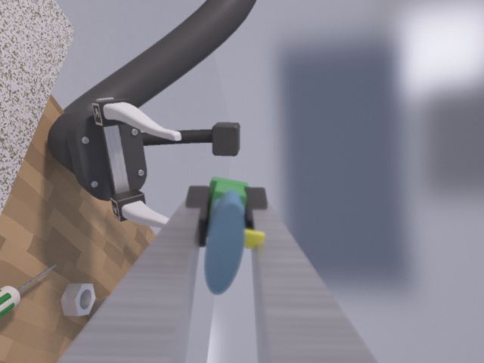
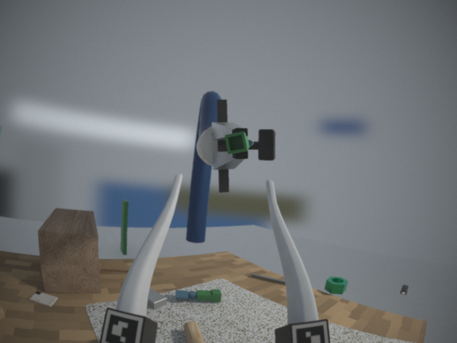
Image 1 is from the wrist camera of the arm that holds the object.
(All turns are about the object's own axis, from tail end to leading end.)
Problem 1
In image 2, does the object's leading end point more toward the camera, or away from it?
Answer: Toward
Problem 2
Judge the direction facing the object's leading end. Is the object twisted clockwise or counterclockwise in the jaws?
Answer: Counterclockwise
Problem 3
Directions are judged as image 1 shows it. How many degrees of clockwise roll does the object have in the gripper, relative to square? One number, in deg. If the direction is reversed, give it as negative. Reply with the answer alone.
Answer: 9
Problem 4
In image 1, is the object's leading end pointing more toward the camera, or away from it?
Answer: Away
